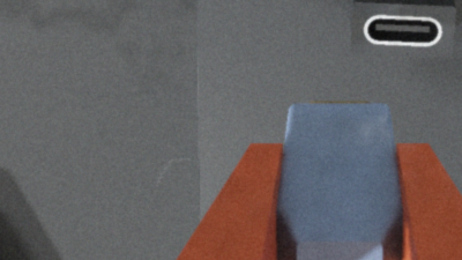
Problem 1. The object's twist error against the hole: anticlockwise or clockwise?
The twist error is anticlockwise.
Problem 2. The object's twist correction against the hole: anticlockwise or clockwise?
The twist correction is clockwise.
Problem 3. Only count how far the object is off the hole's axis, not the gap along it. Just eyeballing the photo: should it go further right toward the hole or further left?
It should go further right.
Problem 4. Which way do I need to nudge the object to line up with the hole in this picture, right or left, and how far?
Right, 8.1 mm
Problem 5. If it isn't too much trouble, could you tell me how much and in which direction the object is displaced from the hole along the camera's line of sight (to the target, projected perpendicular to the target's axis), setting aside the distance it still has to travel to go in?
5.3 mm away from the camera
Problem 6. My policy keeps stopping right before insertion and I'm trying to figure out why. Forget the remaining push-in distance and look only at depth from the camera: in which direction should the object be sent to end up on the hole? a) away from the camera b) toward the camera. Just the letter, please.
b
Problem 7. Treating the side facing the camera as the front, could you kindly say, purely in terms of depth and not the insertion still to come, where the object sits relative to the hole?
Behind it
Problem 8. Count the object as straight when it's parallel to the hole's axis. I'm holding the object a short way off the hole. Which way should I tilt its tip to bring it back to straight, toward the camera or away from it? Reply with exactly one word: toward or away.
toward
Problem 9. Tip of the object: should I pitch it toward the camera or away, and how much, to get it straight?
Toward, 8.0°
